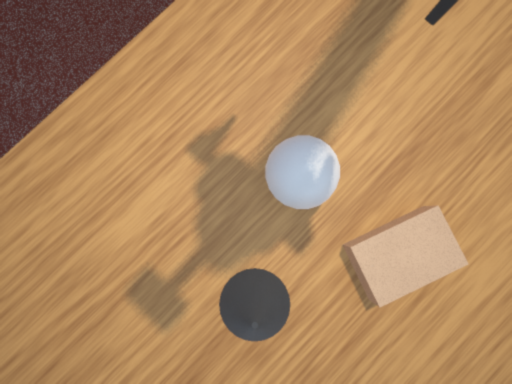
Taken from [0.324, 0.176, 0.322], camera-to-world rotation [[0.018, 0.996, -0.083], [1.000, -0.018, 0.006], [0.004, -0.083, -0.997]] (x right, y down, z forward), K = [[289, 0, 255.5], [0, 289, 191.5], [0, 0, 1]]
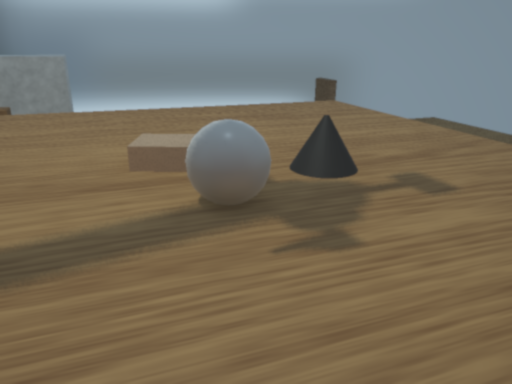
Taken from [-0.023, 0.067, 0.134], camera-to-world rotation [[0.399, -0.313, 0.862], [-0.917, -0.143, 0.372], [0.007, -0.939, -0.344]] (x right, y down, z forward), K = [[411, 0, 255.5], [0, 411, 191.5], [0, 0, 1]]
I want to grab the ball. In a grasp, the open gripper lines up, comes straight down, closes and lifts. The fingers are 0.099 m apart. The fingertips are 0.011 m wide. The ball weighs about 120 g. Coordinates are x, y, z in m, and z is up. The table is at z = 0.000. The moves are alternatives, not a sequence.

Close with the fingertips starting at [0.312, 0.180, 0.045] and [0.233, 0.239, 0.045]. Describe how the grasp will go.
It's held firmly, and lifts cleanly.

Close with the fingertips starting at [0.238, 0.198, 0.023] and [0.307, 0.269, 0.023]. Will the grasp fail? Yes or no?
No
